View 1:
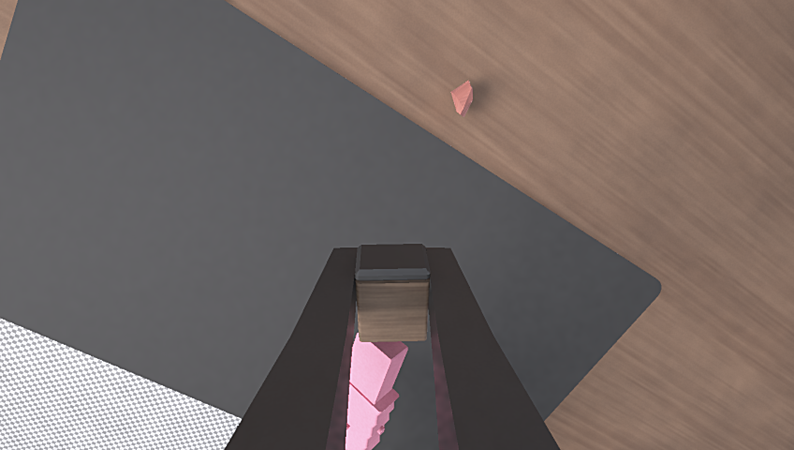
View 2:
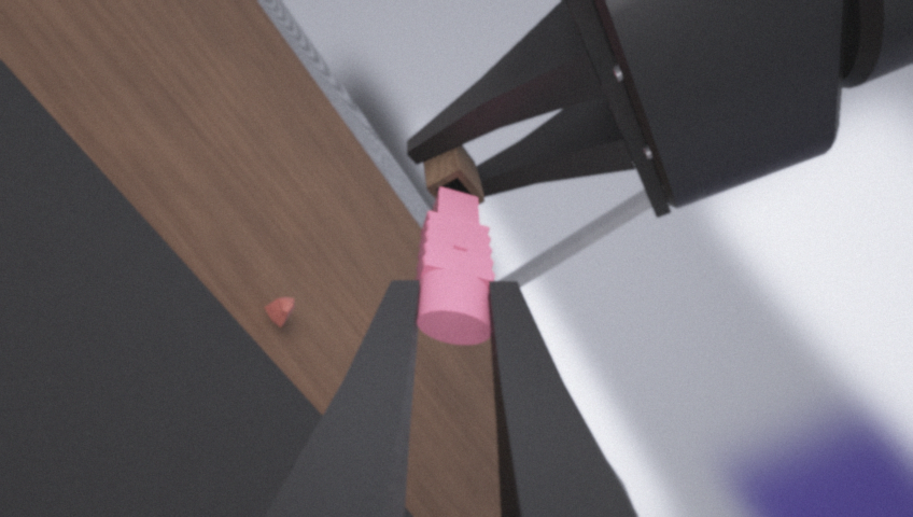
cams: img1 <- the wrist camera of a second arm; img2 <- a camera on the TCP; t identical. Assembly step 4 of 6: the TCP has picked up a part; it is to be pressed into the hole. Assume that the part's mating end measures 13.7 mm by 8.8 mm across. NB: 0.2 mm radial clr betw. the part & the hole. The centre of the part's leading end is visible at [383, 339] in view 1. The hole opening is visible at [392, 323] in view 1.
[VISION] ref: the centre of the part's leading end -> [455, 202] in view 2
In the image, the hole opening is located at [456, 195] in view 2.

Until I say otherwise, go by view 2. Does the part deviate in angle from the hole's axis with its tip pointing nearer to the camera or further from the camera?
Further

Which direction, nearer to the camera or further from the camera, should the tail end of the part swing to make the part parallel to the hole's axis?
Further

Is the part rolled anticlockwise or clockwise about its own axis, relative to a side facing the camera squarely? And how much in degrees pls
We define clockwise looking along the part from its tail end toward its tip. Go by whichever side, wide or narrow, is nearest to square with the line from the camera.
Clockwise, 16.8 degrees

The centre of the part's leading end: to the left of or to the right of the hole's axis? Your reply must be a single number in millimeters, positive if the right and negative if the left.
-1.0

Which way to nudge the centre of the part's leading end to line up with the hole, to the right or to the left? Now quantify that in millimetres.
Right, 1.0 mm

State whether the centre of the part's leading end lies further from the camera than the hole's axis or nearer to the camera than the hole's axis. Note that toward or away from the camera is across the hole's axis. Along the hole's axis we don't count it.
Nearer

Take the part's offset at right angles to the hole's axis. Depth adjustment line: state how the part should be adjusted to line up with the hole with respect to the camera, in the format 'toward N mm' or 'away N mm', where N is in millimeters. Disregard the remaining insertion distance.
away 2.6 mm

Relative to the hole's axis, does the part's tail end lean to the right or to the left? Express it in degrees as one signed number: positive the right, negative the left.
-5.4

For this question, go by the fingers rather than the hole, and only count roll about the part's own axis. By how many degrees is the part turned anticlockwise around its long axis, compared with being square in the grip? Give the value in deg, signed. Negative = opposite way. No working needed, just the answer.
-16.7

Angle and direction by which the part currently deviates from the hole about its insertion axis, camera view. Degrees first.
40.9° counterclockwise
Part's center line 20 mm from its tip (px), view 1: [366, 383]
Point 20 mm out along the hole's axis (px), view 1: [392, 370]
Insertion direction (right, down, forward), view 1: [0.00, -0.88, -0.48]
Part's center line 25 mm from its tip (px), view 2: [454, 242]
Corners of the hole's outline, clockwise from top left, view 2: [435, 189], [457, 176], [477, 200], [455, 211]
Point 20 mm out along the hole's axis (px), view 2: [464, 235]
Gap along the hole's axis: 6.3 mm
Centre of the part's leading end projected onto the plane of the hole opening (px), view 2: [452, 190]
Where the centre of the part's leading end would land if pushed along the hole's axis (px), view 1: [383, 324]
